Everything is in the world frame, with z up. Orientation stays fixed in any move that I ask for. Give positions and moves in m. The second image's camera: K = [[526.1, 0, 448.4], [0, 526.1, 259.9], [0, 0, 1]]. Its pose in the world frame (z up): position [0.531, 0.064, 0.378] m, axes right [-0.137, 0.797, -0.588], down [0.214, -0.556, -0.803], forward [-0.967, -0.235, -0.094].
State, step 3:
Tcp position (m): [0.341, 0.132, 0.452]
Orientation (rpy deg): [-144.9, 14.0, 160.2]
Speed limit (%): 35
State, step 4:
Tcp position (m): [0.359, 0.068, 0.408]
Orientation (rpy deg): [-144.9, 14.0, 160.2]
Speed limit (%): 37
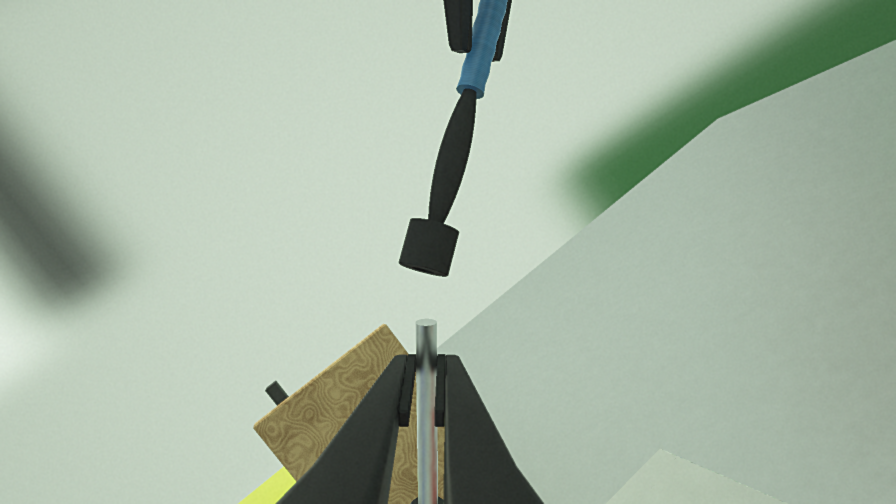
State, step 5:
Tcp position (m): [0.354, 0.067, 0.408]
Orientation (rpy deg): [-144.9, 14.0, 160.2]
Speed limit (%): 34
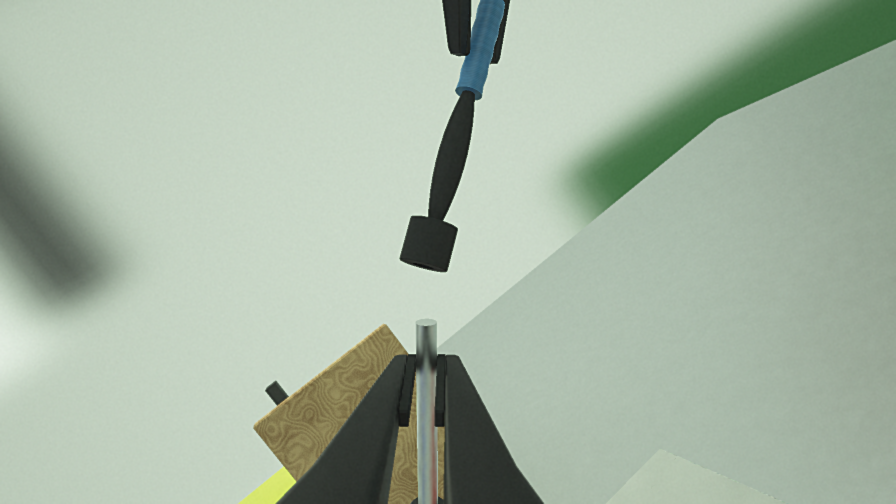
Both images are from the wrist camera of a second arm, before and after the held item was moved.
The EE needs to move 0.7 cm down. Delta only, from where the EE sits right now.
[0.000, 0.000, -0.007]
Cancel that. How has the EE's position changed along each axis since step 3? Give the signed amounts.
[0.013, -0.065, -0.044]
